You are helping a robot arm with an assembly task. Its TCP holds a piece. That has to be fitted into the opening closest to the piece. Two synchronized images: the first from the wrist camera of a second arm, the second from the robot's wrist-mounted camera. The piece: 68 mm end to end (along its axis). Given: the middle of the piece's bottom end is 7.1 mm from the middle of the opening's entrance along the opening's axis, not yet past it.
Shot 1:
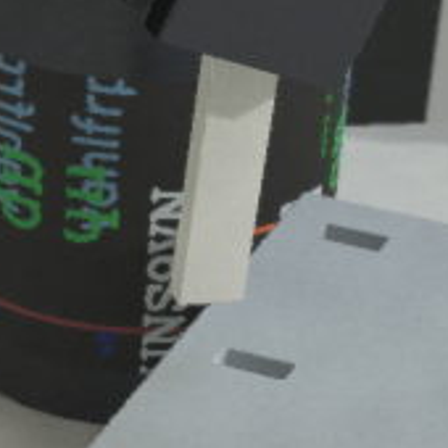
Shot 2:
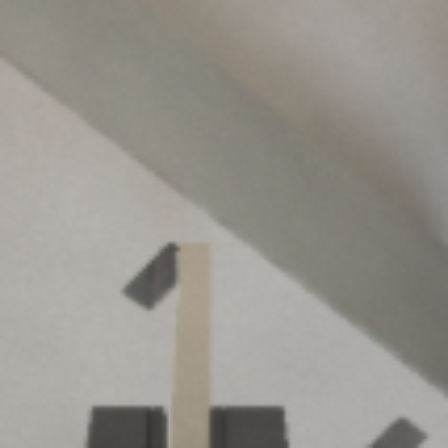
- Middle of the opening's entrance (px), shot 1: (254, 363)
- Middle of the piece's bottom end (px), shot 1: (205, 297)
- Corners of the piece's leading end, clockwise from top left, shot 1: (168, 292), (232, 289), (242, 303), (178, 306)
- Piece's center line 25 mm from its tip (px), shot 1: (234, 101)
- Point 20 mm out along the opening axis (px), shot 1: (269, 210)
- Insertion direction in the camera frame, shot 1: [0.02, 0.86, 0.51]
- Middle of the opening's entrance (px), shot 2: (159, 276)
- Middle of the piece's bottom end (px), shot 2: (195, 272)
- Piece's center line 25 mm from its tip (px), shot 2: (191, 437)
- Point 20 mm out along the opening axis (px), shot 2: (152, 388)
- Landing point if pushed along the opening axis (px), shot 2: (196, 237)
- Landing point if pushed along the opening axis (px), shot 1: (201, 349)
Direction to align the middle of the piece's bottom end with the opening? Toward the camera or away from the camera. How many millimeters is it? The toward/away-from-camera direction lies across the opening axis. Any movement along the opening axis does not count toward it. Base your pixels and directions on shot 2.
Away, 5 mm
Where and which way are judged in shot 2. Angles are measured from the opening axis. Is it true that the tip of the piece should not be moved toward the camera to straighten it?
Yes
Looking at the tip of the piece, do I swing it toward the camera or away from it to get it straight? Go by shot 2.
Away
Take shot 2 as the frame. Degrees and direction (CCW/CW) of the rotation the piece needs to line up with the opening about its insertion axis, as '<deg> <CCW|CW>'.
41 CW
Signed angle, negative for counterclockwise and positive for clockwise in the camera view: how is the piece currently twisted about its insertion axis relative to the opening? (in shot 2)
-41°
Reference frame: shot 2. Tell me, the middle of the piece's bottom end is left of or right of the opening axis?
Right
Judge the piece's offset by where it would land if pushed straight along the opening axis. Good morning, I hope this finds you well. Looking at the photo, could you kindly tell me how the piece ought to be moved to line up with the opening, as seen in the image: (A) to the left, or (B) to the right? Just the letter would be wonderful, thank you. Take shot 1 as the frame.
B
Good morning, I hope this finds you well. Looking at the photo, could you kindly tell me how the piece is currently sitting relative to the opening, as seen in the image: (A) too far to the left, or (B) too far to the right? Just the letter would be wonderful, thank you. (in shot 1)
A
